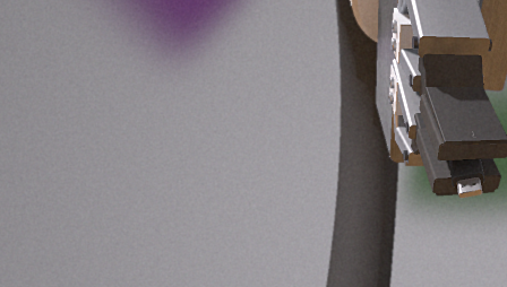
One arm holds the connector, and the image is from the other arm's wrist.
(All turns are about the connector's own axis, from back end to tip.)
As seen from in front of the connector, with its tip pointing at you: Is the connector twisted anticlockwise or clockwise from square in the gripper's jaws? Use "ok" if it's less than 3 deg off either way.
Anticlockwise
